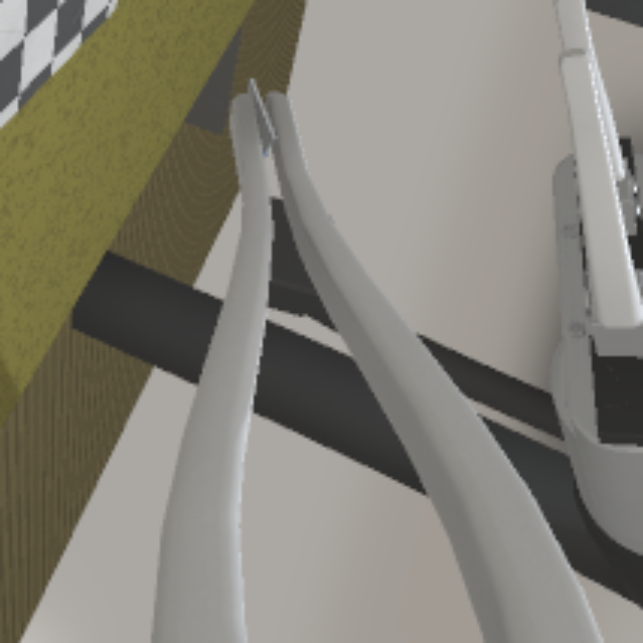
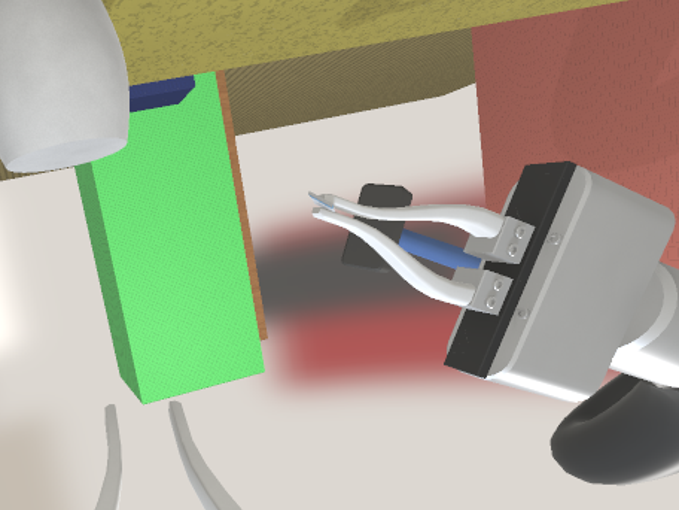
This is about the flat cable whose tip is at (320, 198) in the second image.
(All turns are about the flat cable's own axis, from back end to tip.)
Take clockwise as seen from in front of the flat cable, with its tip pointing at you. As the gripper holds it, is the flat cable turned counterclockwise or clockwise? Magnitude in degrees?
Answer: Clockwise, 16.6°
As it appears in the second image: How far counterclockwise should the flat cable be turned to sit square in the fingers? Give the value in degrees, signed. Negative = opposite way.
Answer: 16.6
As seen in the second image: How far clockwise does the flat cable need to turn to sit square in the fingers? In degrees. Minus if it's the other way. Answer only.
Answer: -16.6
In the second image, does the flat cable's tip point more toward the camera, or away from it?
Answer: Toward
